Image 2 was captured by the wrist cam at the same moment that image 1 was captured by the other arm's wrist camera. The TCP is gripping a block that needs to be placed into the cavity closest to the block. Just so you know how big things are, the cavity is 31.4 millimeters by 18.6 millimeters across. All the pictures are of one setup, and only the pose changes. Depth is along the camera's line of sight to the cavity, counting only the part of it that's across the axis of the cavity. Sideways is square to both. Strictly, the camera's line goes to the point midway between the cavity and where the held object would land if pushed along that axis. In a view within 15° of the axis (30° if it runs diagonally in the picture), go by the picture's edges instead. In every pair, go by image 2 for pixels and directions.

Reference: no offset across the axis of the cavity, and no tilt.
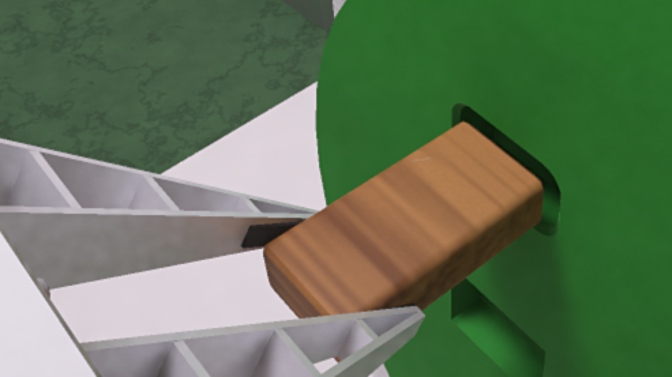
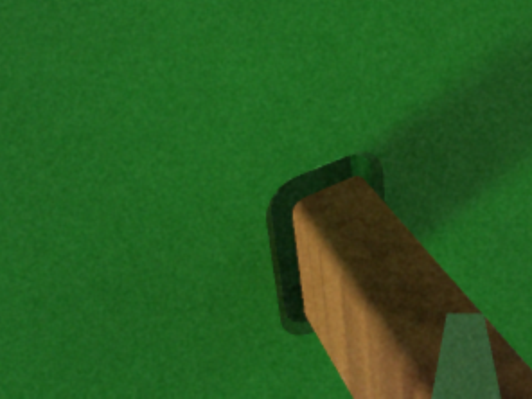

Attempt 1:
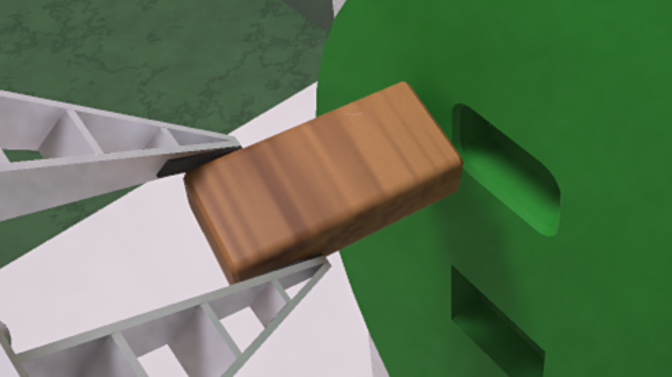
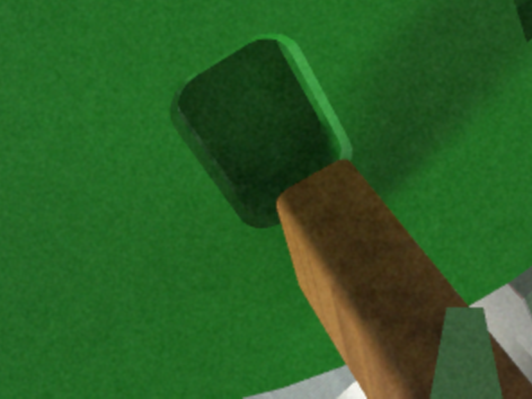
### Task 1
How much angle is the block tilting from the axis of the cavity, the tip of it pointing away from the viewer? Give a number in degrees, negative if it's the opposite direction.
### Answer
-9

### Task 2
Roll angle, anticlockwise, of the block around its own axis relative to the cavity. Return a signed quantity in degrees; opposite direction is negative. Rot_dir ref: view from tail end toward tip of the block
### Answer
-11

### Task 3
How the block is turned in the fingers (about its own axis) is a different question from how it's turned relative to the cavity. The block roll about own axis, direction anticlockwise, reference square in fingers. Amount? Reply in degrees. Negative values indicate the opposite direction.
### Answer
9

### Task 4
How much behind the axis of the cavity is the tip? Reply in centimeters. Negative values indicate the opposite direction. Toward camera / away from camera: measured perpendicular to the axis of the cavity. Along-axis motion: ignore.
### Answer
1.78

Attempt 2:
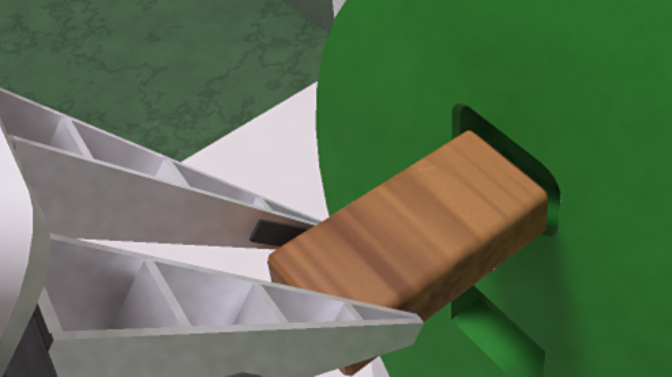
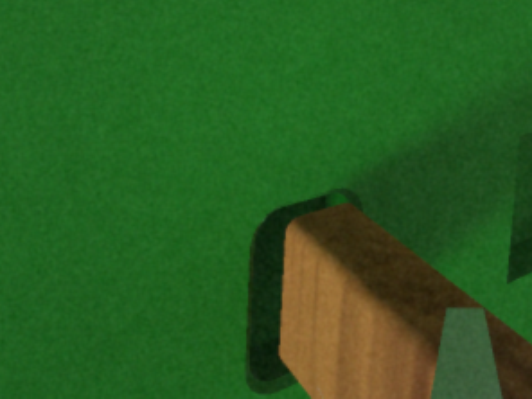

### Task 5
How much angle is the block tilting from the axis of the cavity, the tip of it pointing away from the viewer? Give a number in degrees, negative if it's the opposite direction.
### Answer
0

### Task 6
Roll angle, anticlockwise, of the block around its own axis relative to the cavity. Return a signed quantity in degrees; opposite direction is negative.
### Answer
0

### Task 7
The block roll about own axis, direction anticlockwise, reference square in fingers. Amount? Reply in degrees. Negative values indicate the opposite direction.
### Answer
-13

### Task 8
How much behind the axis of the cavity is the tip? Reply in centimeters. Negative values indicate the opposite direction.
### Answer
-0.05
